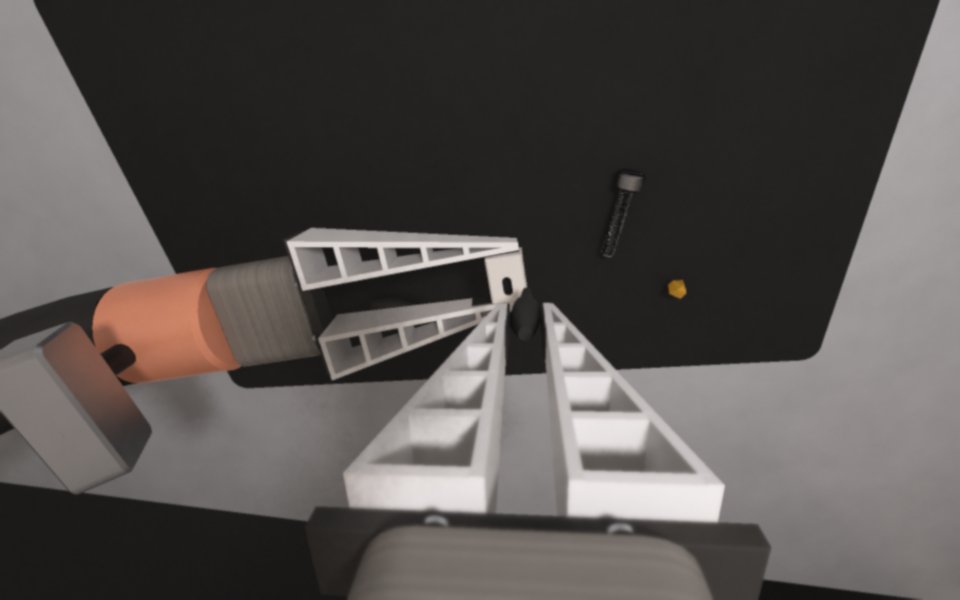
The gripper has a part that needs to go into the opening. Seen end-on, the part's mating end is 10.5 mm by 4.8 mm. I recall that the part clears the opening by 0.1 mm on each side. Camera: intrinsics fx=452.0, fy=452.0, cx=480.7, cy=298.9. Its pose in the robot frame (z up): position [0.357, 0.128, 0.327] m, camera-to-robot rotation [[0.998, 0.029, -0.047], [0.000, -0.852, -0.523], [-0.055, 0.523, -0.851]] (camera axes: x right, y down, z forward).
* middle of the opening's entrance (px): (507, 286)
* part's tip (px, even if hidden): (525, 296)
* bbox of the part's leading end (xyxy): [519, 287, 531, 305]
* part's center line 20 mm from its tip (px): (525, 311)
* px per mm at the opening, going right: 1.8
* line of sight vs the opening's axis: 20°
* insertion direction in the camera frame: [0.09, -0.36, 0.93]
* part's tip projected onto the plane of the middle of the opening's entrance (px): (525, 281)
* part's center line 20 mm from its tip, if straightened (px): (525, 311)
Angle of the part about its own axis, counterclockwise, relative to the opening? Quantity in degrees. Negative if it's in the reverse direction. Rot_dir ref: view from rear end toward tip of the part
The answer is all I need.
-24
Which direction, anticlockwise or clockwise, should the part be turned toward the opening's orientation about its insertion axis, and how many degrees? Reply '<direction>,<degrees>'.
anticlockwise,24
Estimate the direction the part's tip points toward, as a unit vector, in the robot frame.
[0.03, -0.18, -0.98]
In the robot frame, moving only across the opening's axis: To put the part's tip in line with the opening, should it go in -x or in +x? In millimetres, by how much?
-x, 9.6 mm
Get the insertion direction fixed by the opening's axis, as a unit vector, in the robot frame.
[0.03, -0.18, -0.98]
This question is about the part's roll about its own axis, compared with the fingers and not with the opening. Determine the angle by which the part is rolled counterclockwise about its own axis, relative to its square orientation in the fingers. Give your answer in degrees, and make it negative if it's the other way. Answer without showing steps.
-17
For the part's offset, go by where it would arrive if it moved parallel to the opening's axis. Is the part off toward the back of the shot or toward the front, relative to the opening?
Toward the front
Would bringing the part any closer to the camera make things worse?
Yes
